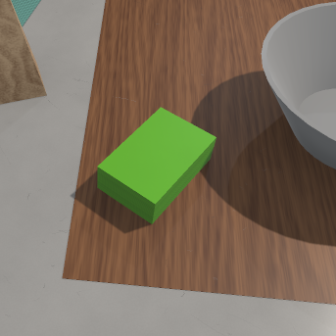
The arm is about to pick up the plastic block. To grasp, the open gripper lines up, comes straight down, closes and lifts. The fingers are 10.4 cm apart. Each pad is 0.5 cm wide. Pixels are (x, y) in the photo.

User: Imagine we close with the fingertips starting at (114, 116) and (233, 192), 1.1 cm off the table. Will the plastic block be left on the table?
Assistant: No
